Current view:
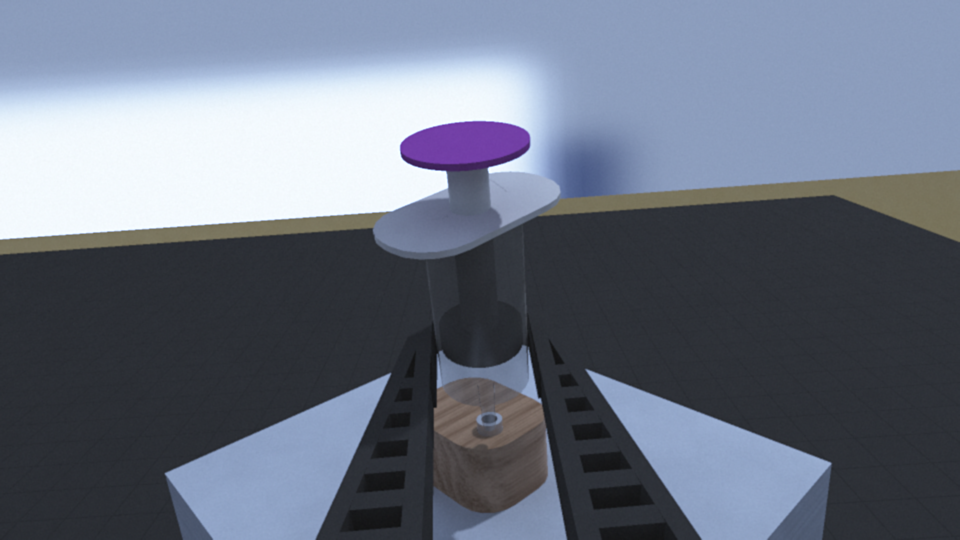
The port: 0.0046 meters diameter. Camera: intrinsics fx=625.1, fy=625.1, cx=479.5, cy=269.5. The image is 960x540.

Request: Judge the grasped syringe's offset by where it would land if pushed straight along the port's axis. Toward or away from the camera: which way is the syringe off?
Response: Toward the camera
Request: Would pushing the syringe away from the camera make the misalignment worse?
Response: No
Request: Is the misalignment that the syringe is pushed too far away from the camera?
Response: No
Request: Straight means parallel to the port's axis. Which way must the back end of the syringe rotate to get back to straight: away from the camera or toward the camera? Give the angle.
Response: Away from the camera, 11°
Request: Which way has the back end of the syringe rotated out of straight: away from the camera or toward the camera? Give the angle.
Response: Toward the camera, 11°
